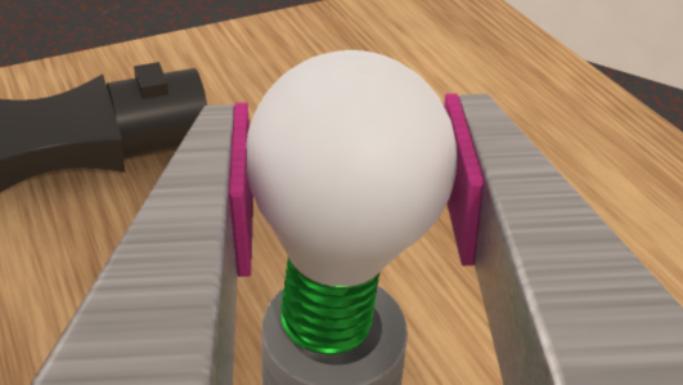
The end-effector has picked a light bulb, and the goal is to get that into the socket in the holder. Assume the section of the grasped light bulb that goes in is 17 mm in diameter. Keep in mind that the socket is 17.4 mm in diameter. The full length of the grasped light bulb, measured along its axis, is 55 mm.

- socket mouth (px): (334, 325)
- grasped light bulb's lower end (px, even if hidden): (325, 320)
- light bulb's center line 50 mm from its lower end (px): (360, 91)
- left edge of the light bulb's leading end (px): (283, 315)
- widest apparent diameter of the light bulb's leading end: 84 px
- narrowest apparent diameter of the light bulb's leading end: 63 px
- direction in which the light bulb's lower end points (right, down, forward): [-0.11, 0.87, 0.48]
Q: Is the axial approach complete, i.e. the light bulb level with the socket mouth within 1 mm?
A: yes
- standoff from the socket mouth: 1 mm
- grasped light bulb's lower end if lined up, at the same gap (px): (335, 322)
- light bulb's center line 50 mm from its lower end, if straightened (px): (336, 96)
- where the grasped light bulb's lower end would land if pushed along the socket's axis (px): (324, 323)
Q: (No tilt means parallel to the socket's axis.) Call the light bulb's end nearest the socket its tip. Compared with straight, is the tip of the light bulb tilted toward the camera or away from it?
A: The tip is tilted 3° toward the camera.
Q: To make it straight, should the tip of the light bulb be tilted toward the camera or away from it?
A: The tip should be tilted 3° away from the camera.
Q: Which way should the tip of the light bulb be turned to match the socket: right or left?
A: Right
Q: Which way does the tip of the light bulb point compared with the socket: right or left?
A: Left
